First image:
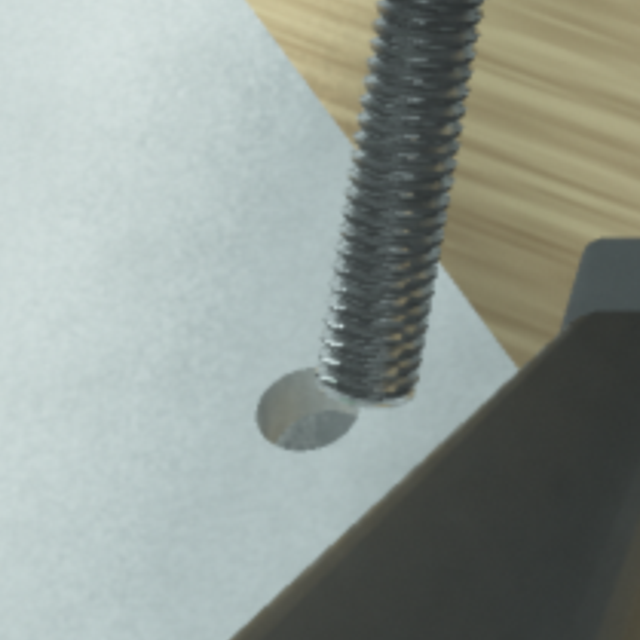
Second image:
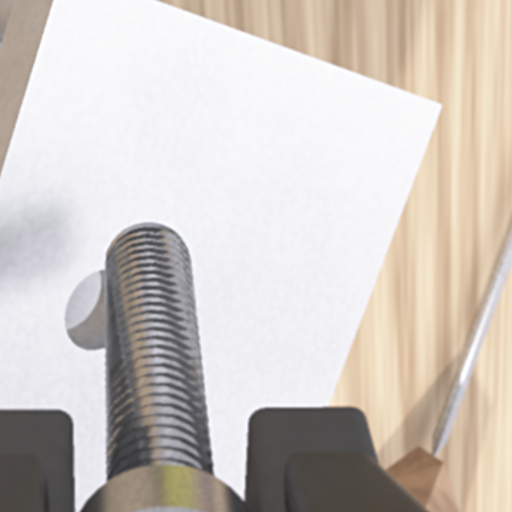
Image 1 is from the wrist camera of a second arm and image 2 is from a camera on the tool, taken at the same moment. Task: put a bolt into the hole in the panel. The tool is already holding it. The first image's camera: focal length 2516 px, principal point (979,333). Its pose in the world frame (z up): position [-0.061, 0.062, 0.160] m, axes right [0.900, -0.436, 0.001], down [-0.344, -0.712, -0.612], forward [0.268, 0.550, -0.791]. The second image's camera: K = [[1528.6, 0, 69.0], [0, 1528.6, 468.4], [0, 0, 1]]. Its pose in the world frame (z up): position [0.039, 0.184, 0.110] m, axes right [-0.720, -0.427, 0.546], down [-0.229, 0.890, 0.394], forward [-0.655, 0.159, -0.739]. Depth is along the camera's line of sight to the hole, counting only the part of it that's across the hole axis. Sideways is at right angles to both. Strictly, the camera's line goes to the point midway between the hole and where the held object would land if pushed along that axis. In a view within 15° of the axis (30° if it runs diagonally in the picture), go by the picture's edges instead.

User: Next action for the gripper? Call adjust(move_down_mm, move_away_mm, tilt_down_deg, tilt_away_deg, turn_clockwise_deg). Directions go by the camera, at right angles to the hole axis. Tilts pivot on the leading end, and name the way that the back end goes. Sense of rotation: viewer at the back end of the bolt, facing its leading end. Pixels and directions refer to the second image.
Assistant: adjust(6.3, 4.7, -23, 27, 0)

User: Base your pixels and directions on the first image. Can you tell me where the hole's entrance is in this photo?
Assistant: (308,408)

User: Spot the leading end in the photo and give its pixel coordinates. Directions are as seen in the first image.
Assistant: (364,388)

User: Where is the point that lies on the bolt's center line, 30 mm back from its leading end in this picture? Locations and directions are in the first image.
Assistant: (428,19)

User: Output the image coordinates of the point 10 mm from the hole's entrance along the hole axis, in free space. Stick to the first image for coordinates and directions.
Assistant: (281,333)

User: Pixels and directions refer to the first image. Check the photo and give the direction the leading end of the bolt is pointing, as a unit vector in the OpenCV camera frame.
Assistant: [-0.24, 0.91, 0.34]

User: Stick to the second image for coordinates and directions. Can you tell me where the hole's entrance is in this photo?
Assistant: (100,310)

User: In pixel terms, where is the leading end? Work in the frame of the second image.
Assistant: (147,259)

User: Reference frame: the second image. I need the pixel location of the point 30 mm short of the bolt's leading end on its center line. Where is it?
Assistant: (157,432)

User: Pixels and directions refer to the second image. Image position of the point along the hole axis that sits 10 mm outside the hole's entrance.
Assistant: (160,344)

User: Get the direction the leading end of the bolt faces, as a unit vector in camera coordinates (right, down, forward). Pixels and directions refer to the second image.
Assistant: [0.02, -0.55, 0.84]

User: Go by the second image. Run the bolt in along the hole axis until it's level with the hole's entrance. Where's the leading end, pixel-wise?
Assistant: (97,234)

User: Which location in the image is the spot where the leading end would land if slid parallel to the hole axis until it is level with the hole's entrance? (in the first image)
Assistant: (384,449)

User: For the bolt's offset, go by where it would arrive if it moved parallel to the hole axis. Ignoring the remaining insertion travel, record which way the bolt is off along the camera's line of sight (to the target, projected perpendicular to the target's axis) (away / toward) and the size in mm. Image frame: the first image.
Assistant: Toward, 6 mm

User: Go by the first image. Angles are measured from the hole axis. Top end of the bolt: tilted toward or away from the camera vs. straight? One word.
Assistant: away

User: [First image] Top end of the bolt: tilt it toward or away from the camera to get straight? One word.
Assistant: toward
